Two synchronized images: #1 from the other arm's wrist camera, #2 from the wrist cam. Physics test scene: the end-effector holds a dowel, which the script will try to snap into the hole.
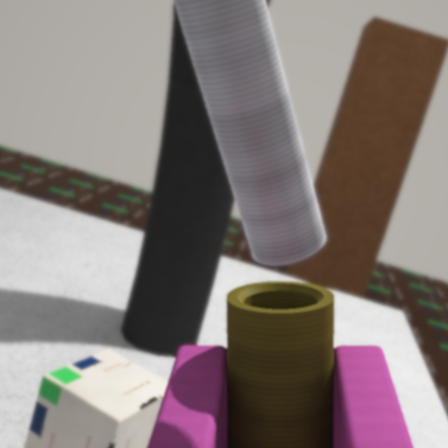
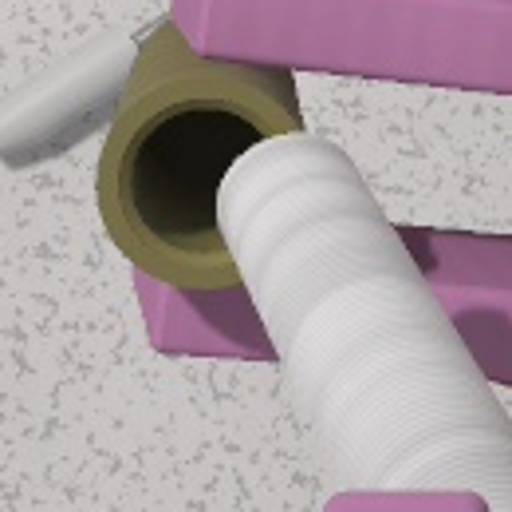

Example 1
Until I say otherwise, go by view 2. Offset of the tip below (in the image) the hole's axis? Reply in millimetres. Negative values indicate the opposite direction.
-0.2
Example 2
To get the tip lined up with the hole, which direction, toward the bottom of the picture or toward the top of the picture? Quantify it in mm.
down, 0.2 mm
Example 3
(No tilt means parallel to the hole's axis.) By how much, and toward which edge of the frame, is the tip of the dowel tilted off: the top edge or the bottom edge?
17° toward the top edge
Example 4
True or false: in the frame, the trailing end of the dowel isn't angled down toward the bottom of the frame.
False
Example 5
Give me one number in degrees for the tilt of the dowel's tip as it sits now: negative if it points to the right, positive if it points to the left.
+12°
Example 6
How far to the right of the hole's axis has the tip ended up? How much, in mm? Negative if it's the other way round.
5.0
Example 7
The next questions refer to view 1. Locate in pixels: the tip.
[289, 245]
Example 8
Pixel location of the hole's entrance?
[280, 295]
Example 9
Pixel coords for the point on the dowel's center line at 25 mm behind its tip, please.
[228, 30]
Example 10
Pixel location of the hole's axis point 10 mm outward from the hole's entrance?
[280, 215]
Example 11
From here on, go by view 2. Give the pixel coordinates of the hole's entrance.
[205, 183]
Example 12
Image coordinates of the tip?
[289, 199]
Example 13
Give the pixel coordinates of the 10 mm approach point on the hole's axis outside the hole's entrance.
[202, 215]
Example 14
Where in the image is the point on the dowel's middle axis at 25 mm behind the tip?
[412, 429]
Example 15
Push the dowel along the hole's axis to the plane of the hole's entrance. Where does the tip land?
[286, 177]
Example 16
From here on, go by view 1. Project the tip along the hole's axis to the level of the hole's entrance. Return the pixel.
[289, 308]
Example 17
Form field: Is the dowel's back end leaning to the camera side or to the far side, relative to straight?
The back end leans 15° to the camera side.
